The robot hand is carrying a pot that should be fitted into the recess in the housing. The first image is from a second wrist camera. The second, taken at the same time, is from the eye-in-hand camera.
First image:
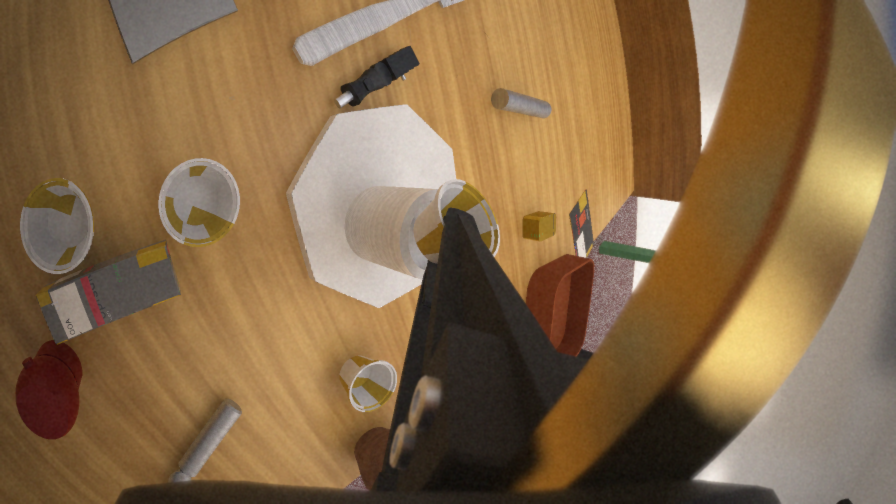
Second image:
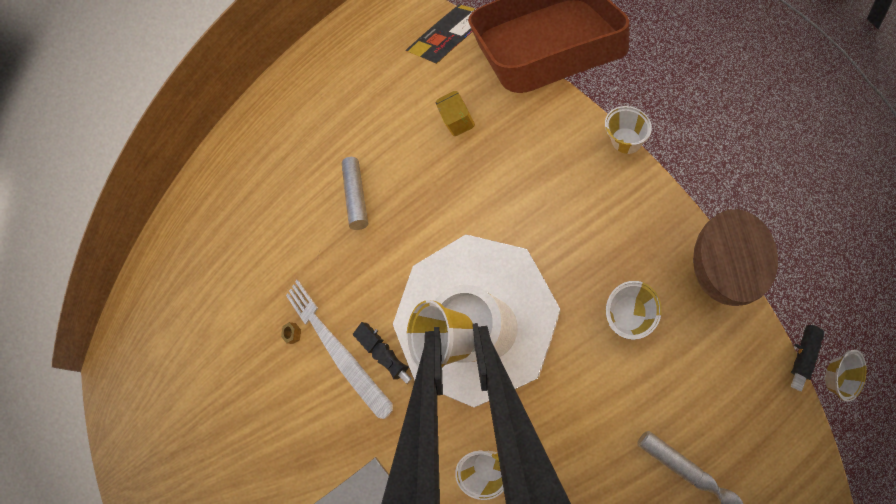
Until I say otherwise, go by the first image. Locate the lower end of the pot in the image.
(435, 238)

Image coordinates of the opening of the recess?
(436, 235)

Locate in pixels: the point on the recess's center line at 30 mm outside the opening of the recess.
(494, 247)

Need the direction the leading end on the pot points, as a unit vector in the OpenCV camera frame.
[-0.69, 0.32, 0.65]

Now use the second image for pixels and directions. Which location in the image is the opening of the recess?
(462, 323)

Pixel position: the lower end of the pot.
(459, 336)

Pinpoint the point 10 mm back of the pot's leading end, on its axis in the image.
(442, 336)

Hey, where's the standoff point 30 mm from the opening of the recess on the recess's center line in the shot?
(438, 317)

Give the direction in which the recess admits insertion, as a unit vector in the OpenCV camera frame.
[0.37, 0.27, 0.89]

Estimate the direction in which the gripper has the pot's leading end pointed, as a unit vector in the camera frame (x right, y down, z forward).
[0.77, 0.15, 0.62]

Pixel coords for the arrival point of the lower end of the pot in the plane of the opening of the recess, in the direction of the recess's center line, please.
(464, 336)

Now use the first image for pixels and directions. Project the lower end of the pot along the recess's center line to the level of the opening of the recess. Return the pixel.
(424, 235)

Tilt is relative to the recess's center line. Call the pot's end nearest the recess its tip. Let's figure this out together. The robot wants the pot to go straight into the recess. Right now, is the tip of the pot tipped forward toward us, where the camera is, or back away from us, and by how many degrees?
Back away from us, 4 degrees.

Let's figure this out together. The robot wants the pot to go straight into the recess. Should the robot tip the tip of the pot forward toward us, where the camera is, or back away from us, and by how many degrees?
Forward toward us, 4 degrees.

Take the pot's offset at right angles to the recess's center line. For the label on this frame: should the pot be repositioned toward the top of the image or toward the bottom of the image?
Top

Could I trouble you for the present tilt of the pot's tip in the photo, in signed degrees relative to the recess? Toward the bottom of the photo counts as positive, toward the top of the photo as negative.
+29°

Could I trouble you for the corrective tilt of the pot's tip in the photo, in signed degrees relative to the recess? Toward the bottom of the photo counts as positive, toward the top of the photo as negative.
-29°

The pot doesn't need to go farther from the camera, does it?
Yes, it does.

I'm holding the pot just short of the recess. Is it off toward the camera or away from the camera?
It's off toward the camera.
